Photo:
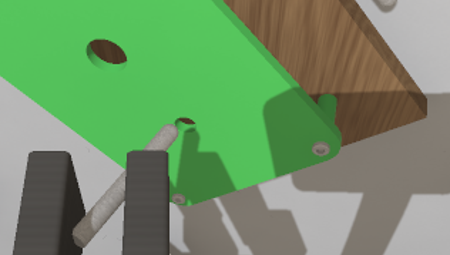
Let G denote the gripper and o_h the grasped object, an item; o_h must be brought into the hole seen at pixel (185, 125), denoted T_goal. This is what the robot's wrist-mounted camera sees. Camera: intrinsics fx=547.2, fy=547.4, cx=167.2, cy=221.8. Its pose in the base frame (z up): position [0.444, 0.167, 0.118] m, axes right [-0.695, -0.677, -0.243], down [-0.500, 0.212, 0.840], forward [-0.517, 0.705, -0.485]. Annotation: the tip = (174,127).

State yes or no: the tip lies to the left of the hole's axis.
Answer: yes
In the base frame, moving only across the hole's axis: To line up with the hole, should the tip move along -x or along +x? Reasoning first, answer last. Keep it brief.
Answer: Move right ≈ 2.6 mm, along [-0.83, -0.56, 0.00]
Move to the far side ≈ 10.6 mm, along [-0.56, 0.83, 0.00]
x: 2.6 × -0.83 + 10.6 × -0.56 = -8.1 mm
Final answer: -x
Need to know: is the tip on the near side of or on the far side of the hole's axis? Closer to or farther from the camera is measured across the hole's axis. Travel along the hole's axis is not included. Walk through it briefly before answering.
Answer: Tip at (174,127), hole at (185,125)
Gap along the axis ≈ 10.3 mm
Pushed straight in, it lands at (184,96)
Its miss has a component of 26.8 px to the near side
Scale that way ≈ 2.54 px/mm
Offset = 26.8 / 2.54 = 10.6 mm
Final answer: near side
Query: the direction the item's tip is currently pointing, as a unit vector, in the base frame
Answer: [-0.25, -0.22, -0.94]
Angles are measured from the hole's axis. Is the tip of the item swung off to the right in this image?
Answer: Yes.
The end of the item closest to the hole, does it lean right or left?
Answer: It leans right.
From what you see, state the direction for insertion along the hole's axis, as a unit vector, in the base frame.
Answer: [0.00, 0.00, -1.00]
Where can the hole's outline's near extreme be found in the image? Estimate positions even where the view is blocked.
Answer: (187,118)
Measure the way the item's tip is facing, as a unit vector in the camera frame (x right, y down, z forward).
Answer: [0.55, -0.71, 0.43]
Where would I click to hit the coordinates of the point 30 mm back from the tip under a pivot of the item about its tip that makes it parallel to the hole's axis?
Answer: (141,231)
